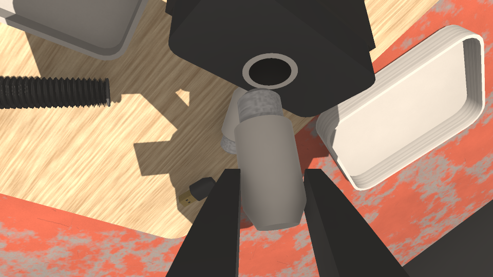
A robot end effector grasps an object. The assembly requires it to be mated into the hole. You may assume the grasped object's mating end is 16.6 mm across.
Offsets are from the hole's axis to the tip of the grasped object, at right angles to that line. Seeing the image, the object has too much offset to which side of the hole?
The left
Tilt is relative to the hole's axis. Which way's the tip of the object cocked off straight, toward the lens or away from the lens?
Toward
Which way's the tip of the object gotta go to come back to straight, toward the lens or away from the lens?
Away
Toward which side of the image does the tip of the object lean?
Left
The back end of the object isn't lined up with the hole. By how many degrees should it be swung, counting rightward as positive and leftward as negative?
-6°
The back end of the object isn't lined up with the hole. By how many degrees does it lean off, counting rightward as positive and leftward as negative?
+6°
